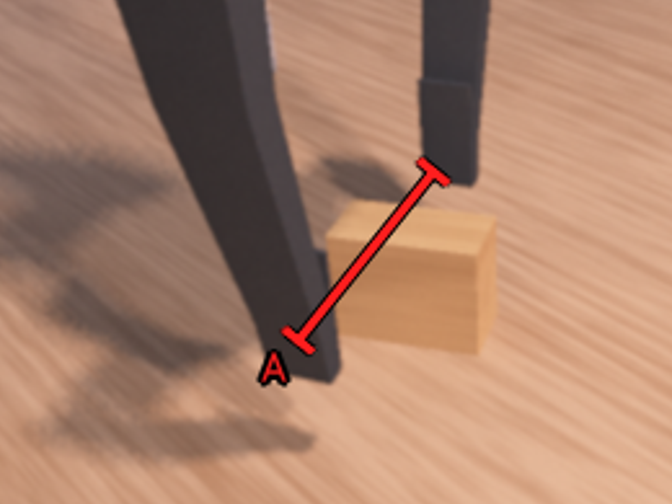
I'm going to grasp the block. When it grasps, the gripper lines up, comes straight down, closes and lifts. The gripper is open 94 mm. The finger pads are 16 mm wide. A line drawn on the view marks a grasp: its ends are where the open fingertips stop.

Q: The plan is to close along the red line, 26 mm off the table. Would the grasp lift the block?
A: Yes.
